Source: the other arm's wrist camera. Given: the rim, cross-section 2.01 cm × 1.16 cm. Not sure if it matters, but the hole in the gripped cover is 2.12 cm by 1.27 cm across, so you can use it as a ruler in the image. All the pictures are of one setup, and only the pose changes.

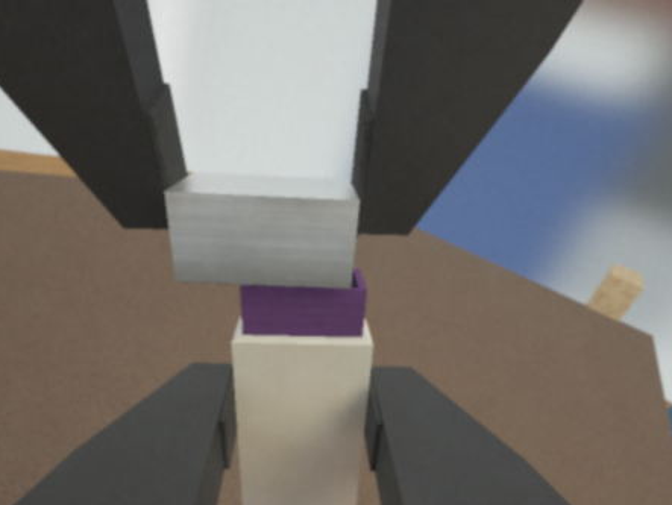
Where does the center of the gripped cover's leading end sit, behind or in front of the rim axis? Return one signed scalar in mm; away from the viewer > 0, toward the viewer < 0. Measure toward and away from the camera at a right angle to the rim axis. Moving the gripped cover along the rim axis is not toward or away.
0
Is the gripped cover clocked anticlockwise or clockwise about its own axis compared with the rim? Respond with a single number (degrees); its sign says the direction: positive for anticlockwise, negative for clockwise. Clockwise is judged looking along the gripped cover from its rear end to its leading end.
0
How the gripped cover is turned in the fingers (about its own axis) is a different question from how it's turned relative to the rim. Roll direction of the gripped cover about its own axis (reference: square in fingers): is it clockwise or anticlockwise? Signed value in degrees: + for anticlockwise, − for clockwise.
0
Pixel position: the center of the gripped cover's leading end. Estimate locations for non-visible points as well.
[268, 266]
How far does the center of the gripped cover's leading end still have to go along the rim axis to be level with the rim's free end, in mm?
2 mm

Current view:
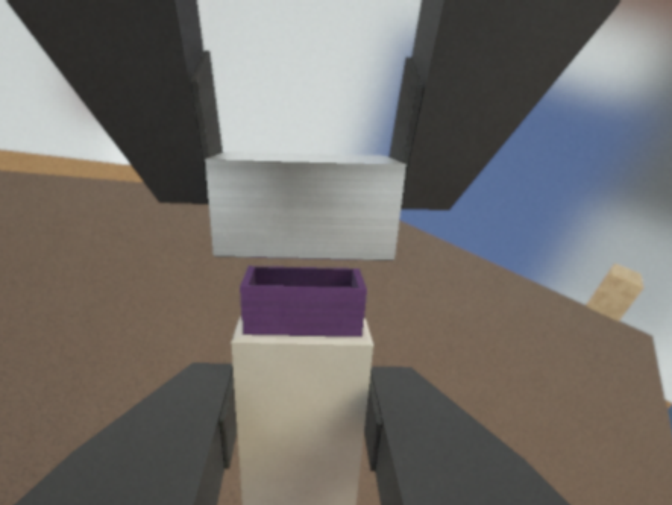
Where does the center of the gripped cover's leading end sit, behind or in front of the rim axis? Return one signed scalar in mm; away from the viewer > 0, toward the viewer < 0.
0
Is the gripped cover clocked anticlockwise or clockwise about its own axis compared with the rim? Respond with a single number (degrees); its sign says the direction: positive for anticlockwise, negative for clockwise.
0
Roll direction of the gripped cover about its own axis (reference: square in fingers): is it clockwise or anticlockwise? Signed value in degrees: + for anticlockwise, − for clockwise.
0
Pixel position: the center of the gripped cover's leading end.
[304, 244]
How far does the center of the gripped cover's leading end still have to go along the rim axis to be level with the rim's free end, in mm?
5 mm

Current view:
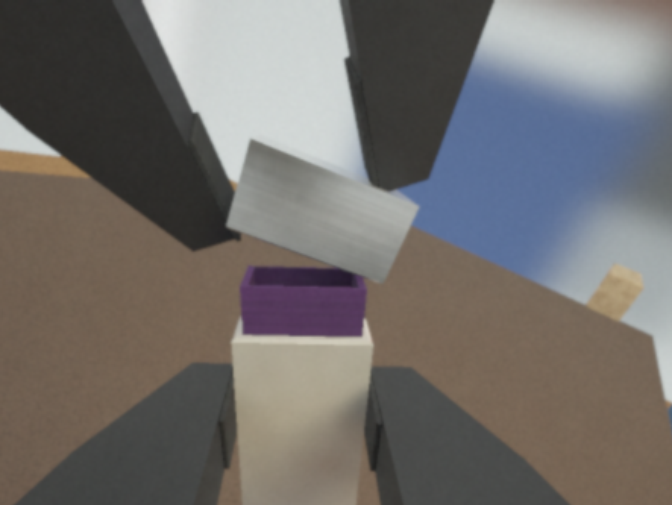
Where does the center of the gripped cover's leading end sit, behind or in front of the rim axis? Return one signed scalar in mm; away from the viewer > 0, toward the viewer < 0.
+5
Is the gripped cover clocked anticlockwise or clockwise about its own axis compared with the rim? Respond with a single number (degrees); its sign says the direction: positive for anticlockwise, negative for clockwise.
+1
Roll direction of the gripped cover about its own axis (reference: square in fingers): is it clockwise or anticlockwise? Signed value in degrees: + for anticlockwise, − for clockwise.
+2
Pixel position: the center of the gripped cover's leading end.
[306, 243]
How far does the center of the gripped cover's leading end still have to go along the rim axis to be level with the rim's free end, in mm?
4 mm

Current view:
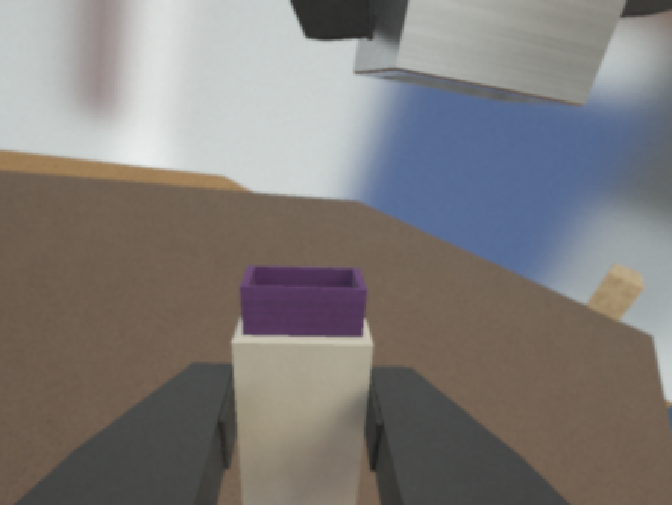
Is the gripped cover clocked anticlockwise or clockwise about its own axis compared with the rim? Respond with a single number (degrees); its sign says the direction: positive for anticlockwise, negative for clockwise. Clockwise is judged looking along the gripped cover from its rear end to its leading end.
+11
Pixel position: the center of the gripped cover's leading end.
[460, 89]
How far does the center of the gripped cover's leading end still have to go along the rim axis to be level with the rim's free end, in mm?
27 mm

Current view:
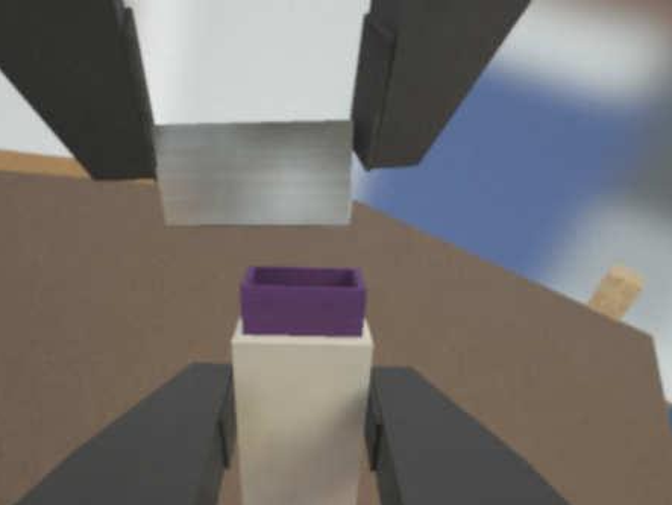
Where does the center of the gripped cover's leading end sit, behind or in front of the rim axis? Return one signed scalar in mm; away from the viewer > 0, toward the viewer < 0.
0
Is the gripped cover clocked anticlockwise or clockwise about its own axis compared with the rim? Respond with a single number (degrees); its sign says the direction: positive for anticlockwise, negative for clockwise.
-6
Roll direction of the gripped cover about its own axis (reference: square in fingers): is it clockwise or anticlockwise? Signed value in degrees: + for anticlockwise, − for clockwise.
-19
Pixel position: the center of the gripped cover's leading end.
[267, 215]
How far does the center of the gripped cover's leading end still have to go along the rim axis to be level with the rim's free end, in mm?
10 mm

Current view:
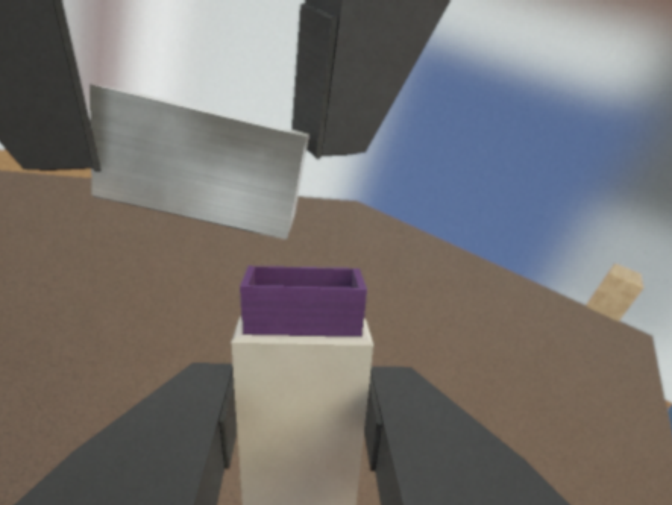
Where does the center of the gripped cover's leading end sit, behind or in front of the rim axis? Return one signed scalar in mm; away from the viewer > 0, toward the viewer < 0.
0
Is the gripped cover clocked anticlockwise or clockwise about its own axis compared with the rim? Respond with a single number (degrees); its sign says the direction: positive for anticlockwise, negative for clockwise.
-2
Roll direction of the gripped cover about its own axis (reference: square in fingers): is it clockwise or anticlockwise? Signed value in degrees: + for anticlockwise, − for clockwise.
-26
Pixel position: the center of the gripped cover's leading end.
[206, 208]
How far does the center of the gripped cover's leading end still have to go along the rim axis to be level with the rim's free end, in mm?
11 mm

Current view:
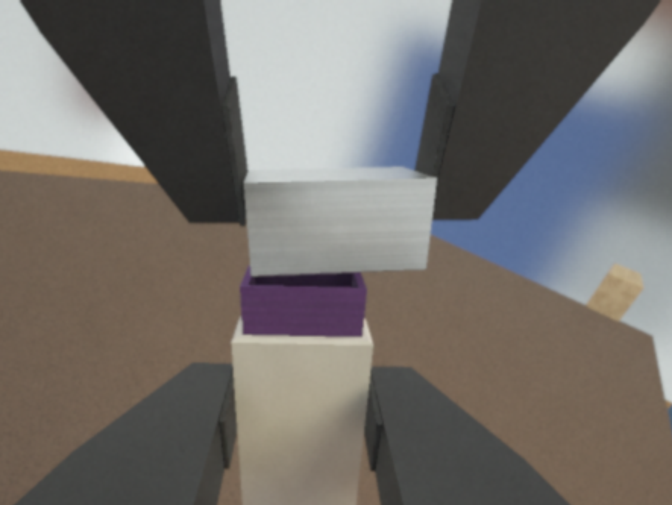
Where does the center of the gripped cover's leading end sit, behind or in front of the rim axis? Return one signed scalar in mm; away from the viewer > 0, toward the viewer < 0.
+1
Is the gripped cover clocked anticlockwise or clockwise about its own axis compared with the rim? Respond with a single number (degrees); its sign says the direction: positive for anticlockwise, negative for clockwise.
+4
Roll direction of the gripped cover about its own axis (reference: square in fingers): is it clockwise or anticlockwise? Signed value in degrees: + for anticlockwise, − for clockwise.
+4
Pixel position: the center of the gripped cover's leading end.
[332, 257]
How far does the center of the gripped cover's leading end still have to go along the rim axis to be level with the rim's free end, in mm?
3 mm

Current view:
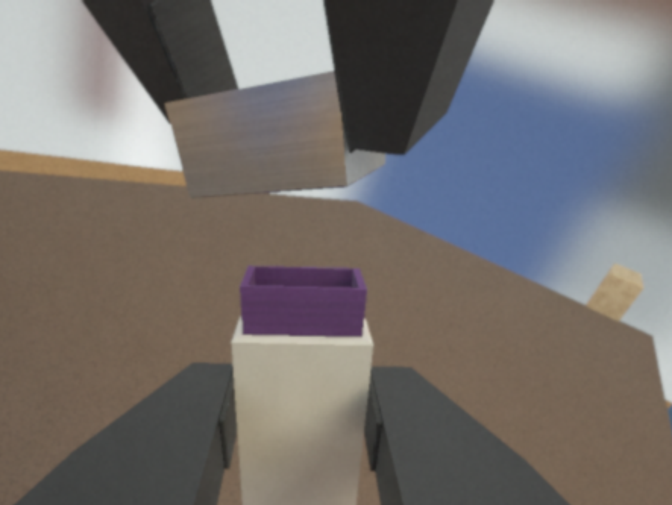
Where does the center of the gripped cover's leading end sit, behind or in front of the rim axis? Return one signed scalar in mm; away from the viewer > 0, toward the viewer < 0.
+3
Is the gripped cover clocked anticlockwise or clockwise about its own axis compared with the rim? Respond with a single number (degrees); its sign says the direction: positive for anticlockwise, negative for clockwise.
-25
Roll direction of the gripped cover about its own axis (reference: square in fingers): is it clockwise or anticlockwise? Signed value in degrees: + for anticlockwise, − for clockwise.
+16
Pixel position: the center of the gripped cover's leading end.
[289, 181]
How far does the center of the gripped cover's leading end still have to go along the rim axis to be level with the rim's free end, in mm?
15 mm
